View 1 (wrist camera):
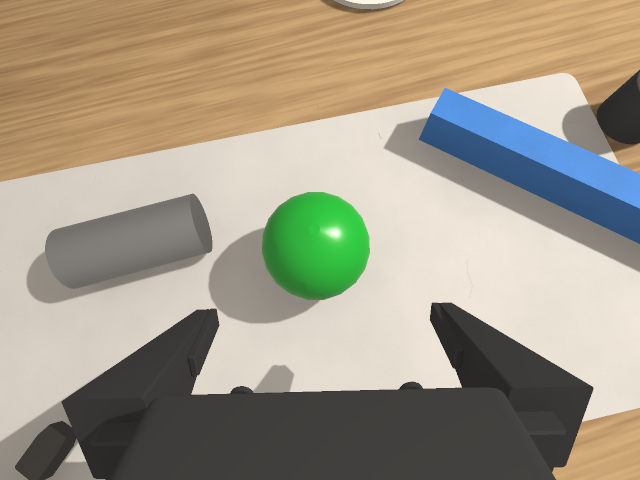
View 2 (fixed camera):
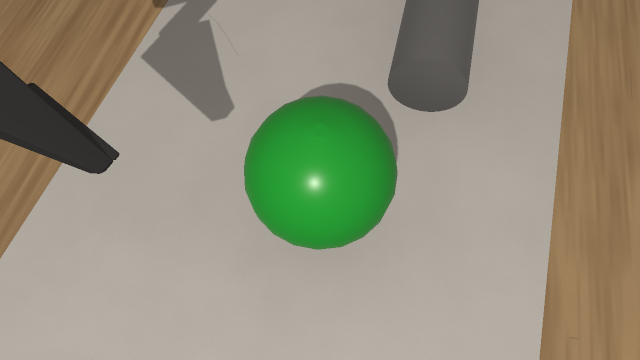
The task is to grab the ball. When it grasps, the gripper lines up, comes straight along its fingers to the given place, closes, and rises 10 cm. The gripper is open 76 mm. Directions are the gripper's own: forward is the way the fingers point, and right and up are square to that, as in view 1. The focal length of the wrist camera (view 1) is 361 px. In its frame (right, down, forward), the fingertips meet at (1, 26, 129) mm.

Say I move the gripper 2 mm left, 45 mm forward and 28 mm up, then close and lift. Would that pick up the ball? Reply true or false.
false

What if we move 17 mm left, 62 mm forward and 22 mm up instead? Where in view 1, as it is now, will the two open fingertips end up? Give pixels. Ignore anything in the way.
(209, 206) and (362, 201)

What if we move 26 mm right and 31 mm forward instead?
(295, 272) and (469, 267)

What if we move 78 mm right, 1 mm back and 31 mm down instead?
(429, 380) and (625, 375)

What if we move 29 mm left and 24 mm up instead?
(122, 258) and (350, 251)

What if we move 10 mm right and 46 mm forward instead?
(264, 258) and (424, 254)

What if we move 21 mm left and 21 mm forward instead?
(180, 287) and (364, 282)

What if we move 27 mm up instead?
(206, 248) and (437, 241)

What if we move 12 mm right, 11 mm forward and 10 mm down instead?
(259, 320) and (450, 315)
